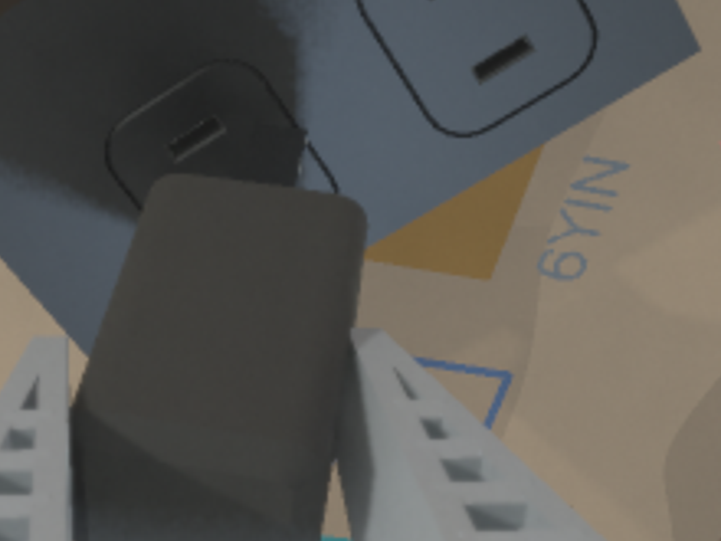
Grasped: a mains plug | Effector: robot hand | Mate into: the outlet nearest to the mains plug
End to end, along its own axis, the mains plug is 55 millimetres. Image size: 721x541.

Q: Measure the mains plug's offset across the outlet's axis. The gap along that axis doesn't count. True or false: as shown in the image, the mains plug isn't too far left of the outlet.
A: True
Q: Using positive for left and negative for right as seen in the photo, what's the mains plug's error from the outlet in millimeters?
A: -6.6 mm
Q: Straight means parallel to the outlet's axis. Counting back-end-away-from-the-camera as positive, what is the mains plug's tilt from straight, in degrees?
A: 7 degrees
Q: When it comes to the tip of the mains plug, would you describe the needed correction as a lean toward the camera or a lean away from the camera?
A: Away
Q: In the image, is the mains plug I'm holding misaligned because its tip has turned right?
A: Yes
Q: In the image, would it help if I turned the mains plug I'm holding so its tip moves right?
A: No
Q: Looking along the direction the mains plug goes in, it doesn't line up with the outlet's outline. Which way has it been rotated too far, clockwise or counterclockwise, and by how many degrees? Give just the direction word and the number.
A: clockwise 35
